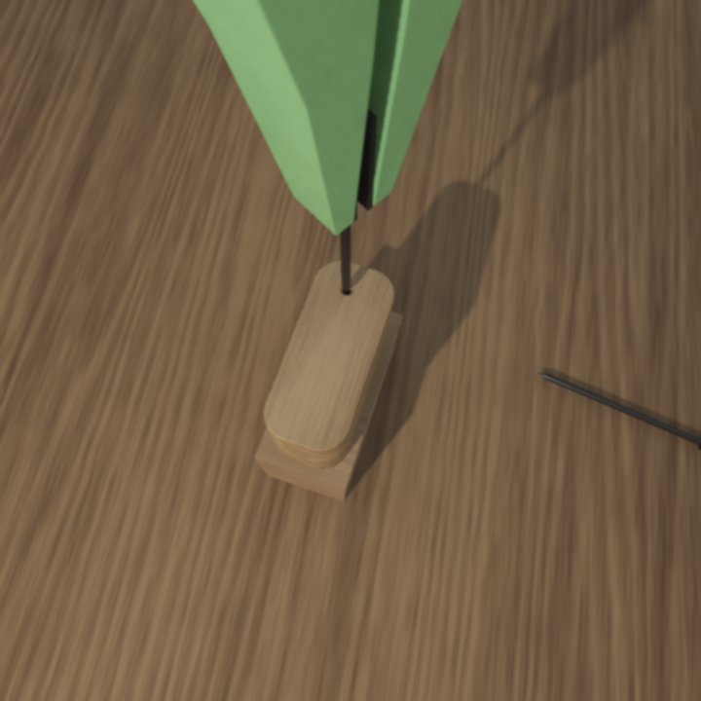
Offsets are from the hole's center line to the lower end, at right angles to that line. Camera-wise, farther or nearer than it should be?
Nearer
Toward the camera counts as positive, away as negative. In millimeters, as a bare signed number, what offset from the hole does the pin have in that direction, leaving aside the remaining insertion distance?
0.7
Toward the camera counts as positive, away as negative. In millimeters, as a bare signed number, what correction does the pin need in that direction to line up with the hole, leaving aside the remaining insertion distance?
-0.7
